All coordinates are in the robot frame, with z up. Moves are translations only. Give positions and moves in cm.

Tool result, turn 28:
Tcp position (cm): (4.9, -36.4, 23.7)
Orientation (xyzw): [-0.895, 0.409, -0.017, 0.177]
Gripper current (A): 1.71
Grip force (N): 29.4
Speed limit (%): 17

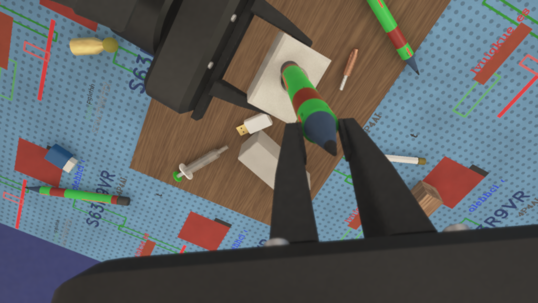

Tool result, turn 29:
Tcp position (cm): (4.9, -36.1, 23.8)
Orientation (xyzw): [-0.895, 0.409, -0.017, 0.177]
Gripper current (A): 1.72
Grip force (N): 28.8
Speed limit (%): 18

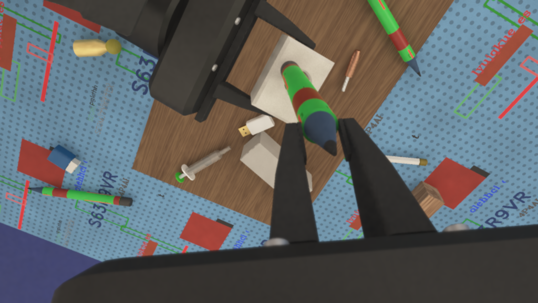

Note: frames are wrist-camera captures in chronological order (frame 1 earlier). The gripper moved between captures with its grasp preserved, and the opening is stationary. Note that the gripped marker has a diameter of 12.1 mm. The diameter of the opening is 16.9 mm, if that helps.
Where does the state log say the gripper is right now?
(4.9, -36.1, 23.8)
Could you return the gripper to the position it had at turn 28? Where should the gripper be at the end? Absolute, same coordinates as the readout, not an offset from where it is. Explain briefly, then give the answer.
Now at (4.9, -36.1, 23.8)
Move by (0.0, -0.3, -0.1)
x: 4.9 + 0.0 = 4.9
y: -36.1 - 0.3 = -36.4
z: 23.8 - 0.1 = 23.7
Answer: (4.9, -36.4, 23.7)
